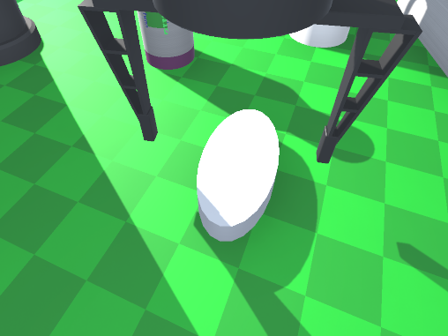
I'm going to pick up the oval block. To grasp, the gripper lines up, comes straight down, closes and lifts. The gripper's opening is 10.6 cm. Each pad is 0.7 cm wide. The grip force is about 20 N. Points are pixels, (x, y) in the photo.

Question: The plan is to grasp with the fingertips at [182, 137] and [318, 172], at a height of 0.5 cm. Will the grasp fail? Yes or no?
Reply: No
